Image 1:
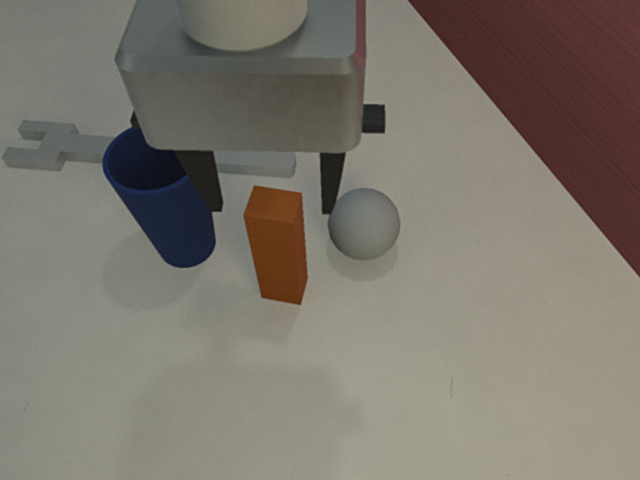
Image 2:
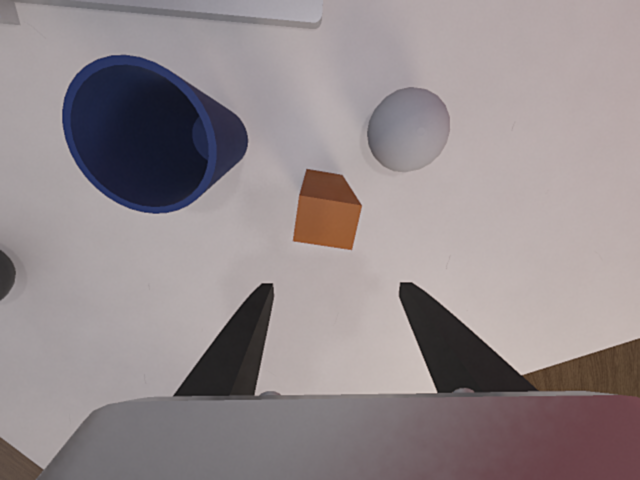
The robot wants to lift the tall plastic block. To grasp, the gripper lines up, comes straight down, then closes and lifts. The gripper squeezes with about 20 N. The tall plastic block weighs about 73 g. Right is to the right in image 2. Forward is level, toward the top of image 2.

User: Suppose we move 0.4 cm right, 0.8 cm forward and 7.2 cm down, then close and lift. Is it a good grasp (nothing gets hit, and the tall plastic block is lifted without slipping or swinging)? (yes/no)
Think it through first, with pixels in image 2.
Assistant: Open fingertips: (294, 223) and (376, 222)
Their height above the table: 6.0 cm
Way in: clear.
The fingers overlap it by 4.7 cm from their tips.
Width at the pads: 3.1 cm
Once gripped, the pads press on it head-on.
Weight: about 73 g
Center of mass: (323, 199), 1.4 cm horizontally from the middle of where it's gripped
The pads can hold that.
Answer: yes
